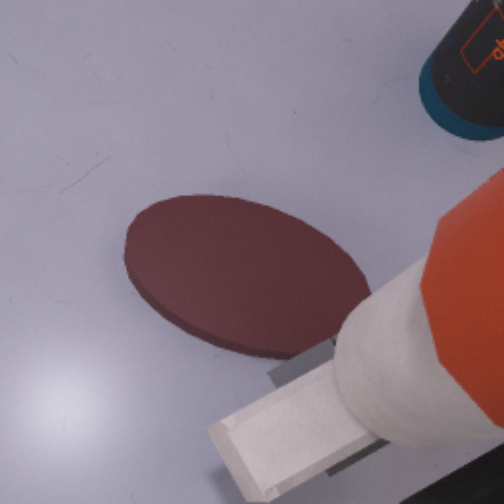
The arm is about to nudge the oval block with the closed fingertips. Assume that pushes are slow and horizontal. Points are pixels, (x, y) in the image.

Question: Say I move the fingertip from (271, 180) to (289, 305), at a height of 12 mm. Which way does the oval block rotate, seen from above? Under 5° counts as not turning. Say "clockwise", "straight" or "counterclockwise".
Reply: clockwise

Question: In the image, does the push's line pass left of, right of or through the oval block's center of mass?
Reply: Right of it

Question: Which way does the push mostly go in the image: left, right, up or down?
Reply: down
